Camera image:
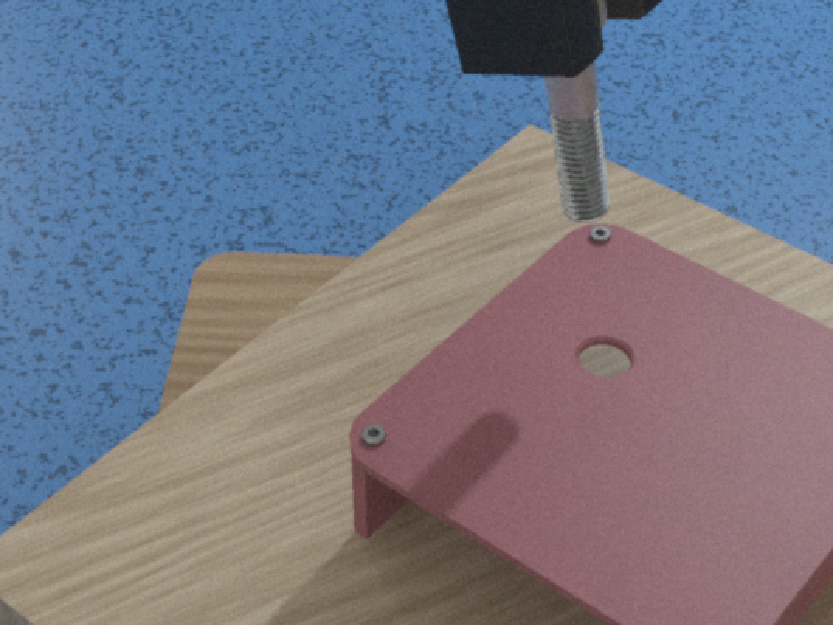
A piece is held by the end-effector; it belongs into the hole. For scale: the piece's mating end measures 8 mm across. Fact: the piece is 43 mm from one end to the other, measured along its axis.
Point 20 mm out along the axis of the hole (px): [617, 270]
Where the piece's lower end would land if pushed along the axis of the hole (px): [571, 329]
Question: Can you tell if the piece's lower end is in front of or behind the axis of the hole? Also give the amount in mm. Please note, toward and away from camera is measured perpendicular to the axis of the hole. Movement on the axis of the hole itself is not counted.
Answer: 6 mm behind
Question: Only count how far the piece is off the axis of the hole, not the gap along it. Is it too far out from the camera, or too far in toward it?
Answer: Too far out from the camera, 6 mm.
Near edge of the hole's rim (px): [603, 374]
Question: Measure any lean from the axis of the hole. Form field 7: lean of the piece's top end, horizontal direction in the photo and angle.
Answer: Left, 9.8°
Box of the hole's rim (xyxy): [578, 338, 631, 375]
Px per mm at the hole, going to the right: 5.7
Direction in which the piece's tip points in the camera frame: [0.18, 0.60, 0.78]
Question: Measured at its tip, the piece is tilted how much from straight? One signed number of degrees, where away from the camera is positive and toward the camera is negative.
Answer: +6.0°
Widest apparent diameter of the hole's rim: 53 px
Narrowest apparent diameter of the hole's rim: 36 px
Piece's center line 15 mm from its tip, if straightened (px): [595, 132]
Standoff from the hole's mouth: 28 mm
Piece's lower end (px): [586, 208]
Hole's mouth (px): [605, 356]
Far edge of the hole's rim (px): [607, 338]
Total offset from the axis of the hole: 9 mm
